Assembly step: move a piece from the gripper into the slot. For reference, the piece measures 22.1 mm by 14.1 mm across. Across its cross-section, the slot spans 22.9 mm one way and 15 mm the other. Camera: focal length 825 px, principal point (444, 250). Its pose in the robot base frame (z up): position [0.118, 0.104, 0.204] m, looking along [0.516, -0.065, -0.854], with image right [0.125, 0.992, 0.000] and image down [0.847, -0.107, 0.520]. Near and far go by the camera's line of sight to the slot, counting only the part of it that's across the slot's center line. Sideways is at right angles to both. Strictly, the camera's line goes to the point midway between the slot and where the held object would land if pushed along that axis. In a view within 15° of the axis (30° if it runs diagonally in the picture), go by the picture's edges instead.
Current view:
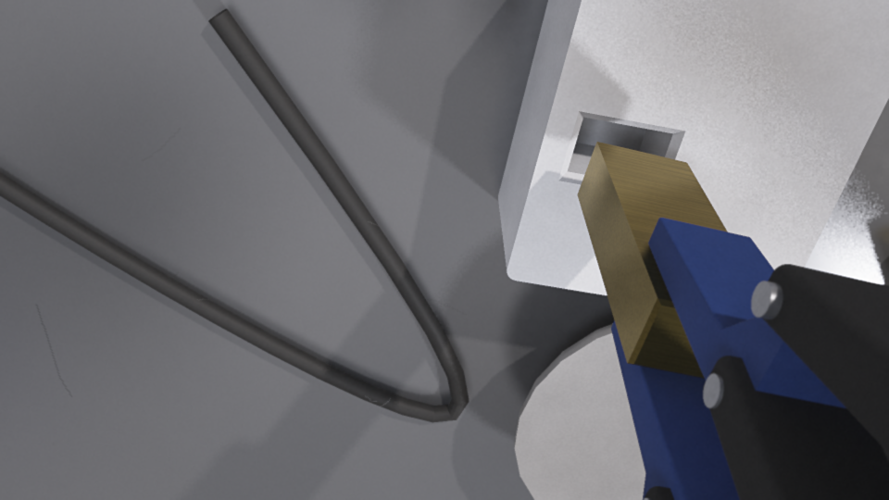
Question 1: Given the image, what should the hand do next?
Twist the piece 3 degrees counterclockwise, as seen from its rear end. Then guide it straight in.
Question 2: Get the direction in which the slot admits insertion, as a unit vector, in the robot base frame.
[0.00, 0.00, -1.00]
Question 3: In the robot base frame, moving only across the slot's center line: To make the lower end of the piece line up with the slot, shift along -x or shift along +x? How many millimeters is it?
0.1 mm -x
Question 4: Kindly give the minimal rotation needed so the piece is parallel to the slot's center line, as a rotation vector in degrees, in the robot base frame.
[0, 0, 0]
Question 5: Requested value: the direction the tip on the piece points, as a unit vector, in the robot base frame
[0.00, 0.00, -1.00]
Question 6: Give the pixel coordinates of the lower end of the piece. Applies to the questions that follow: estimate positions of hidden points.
(630, 177)
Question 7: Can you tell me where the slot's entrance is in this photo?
(621, 156)
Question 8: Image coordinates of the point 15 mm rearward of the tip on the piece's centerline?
(644, 207)
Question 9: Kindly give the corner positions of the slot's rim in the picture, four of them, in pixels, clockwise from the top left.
(584, 120), (675, 137), (655, 190), (568, 175)
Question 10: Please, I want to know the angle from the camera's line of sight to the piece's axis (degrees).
29
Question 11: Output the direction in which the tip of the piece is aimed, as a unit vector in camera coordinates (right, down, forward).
[0.00, -0.52, 0.85]
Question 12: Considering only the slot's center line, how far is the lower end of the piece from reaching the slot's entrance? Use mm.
11.6 mm
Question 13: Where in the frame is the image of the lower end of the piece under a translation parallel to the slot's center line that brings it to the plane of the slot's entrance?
(621, 156)
